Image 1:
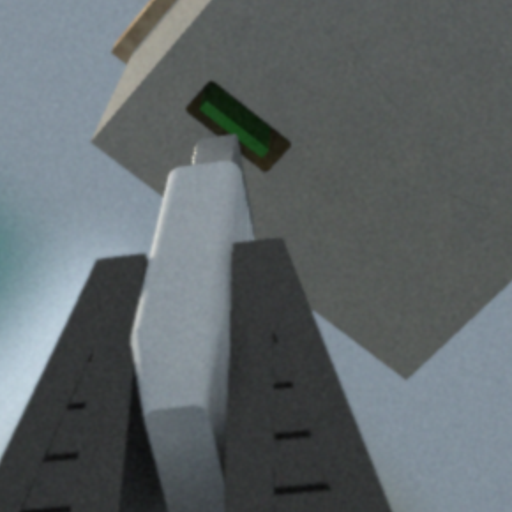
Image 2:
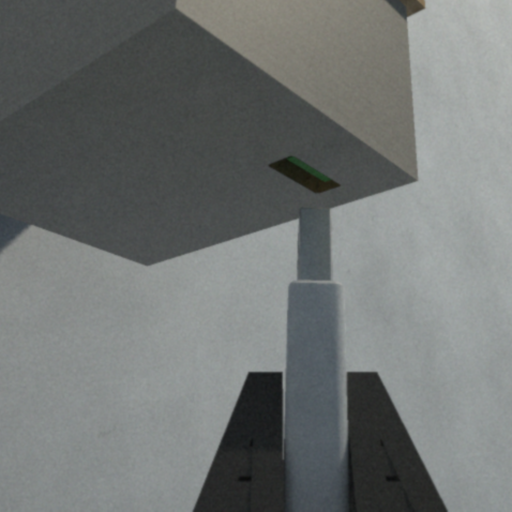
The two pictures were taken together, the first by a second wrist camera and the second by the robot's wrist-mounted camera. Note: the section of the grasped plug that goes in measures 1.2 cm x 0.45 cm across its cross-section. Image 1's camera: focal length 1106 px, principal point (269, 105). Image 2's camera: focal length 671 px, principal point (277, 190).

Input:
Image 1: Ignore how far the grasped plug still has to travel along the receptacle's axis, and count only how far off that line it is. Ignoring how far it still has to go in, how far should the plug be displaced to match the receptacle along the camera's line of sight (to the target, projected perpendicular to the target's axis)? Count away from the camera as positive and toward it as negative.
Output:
-3.0 mm
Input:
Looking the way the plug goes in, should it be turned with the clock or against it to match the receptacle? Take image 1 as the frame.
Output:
Against it
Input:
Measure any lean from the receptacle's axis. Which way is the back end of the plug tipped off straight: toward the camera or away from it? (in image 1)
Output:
The back end is tipped away from the camera.
